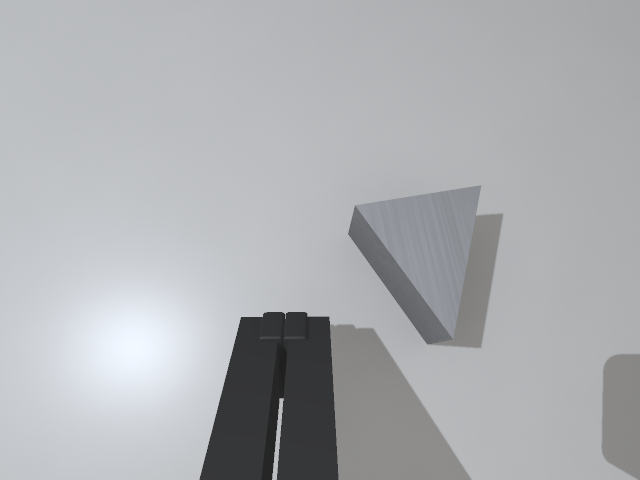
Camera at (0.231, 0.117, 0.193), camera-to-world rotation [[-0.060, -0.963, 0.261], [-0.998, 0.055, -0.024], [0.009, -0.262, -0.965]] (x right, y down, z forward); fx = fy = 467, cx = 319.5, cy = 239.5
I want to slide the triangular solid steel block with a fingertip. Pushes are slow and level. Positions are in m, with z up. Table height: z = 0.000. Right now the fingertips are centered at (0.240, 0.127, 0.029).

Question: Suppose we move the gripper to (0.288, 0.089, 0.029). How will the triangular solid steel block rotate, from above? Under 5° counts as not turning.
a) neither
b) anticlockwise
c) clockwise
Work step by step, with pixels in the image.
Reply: The push goes from (286, 341) to (384, 202).
In the image, it goes mostly up.
The center of mass is at (418, 253). Projected to the push's height, it's at (424, 246).
The push's line passes left of the center of mass.
Pushing up, left of the center of mass, turns it clockwise.
Answer: c
